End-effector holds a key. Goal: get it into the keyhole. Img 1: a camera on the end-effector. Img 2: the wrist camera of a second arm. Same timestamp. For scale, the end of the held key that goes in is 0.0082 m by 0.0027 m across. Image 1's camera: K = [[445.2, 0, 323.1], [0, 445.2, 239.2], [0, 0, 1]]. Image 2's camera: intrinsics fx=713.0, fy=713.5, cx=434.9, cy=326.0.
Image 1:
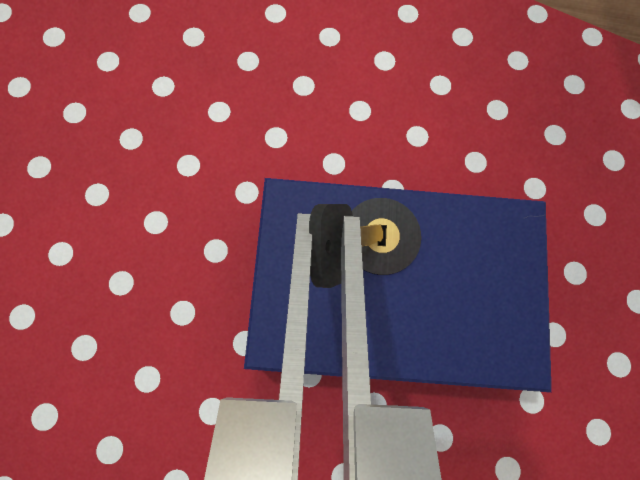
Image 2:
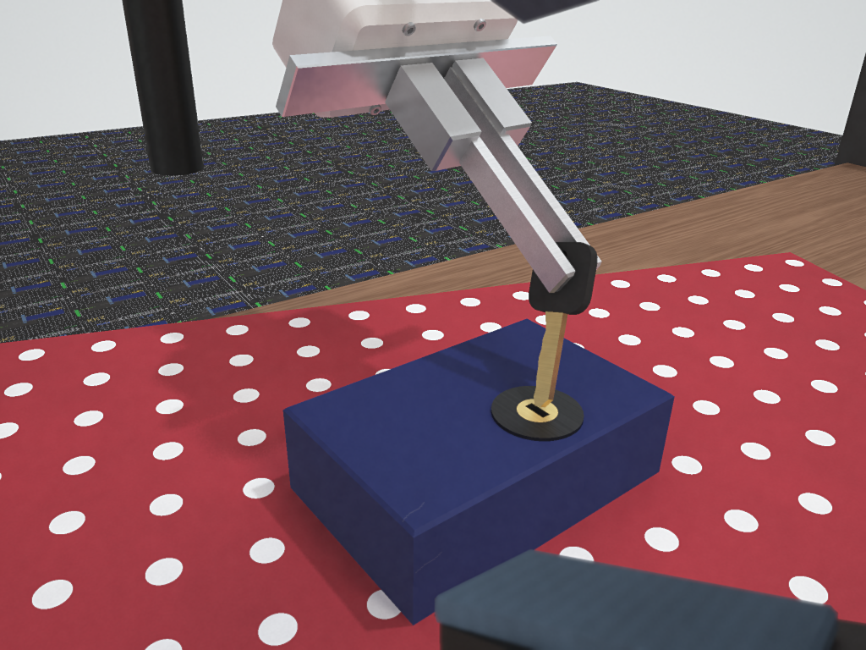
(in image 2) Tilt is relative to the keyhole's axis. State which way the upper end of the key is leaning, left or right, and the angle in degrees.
Right, 4 degrees
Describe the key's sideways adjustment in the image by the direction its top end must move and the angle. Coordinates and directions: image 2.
Left, 4°
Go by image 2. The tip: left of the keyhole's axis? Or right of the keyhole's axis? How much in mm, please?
1 mm right
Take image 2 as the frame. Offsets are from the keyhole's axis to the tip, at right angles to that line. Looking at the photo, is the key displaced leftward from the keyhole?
No
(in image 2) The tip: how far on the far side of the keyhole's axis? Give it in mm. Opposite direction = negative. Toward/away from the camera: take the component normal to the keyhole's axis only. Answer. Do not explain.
1
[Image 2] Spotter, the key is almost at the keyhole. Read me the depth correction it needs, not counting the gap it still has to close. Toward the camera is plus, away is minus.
+1 mm
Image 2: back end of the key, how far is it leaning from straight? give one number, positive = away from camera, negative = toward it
+32°
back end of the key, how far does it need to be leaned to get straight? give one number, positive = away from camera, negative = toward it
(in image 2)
-32°
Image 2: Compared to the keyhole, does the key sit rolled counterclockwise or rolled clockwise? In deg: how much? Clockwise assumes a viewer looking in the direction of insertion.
1 degree counterclockwise
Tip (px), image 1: x=379, y=234
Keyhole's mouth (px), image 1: x=382, y=235
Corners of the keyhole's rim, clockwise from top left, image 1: x=378, y=224, x=386, y=225, x=385, y=246, x=377, y=245
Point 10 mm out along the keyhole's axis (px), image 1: x=386, y=229
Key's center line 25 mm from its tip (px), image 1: x=357, y=239
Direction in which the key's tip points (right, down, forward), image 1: [0.43, -0.08, 0.90]
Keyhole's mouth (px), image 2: x=537, y=410
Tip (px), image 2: x=540, y=406
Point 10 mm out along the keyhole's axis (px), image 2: x=539, y=385
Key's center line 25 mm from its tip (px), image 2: x=552, y=335
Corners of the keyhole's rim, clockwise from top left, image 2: x=524, y=406, x=531, y=403, x=550, y=414, x=543, y=417
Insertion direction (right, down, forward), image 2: [-0.02, 0.89, 0.46]
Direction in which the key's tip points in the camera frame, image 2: [-0.18, 0.98, -0.06]
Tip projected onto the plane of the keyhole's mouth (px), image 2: x=539, y=409
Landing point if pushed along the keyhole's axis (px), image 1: x=379, y=235
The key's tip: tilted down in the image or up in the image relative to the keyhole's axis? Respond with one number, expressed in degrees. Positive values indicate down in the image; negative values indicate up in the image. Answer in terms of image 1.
-15
